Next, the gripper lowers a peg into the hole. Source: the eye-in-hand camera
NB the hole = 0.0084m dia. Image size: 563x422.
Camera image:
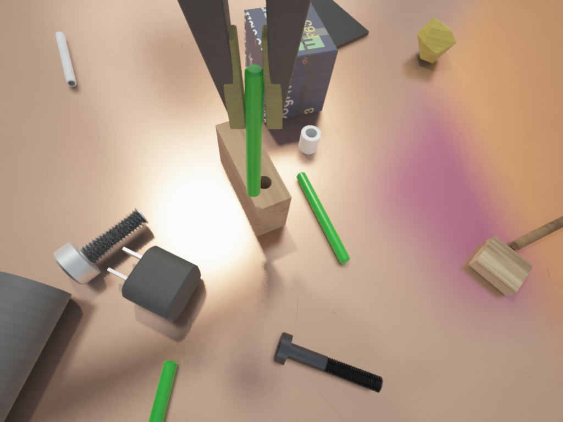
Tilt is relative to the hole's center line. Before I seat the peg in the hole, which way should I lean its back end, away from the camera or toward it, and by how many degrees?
Toward the camera, by 9 degrees.

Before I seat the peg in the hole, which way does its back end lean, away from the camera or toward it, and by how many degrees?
Away from the camera, by 9 degrees.

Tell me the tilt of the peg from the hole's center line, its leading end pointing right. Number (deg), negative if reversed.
0

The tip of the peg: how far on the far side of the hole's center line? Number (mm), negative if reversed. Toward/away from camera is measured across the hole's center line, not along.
-13.1

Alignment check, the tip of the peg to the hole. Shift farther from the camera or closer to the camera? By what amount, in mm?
farther, 13.1 mm

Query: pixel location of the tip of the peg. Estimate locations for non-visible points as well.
(253, 192)

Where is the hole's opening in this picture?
(263, 182)

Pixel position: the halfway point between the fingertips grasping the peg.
(256, 122)

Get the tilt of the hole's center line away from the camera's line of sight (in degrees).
31°

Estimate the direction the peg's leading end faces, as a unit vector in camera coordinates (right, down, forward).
[-0.07, 0.58, 0.81]

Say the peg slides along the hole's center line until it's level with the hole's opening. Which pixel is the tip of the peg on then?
(253, 203)
